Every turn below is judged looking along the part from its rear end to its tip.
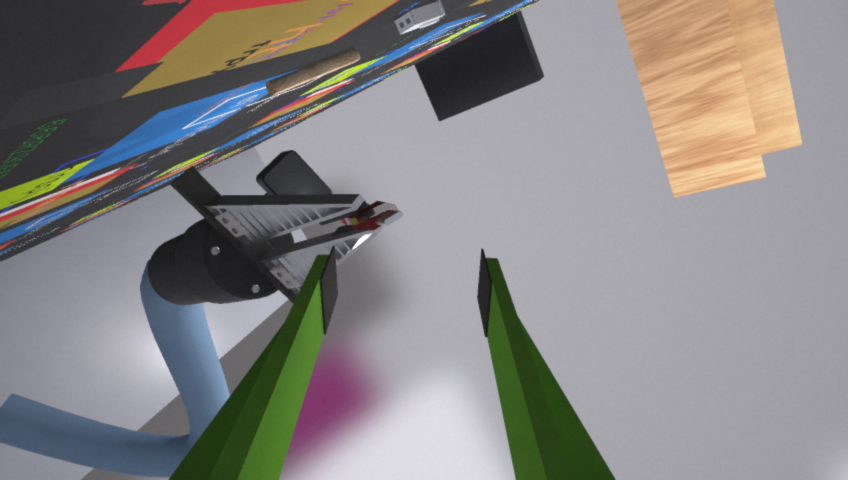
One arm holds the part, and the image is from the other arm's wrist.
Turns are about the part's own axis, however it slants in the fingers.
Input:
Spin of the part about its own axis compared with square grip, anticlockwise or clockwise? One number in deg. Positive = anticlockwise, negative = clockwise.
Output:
14

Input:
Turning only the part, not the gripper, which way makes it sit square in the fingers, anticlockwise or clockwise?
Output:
Clockwise
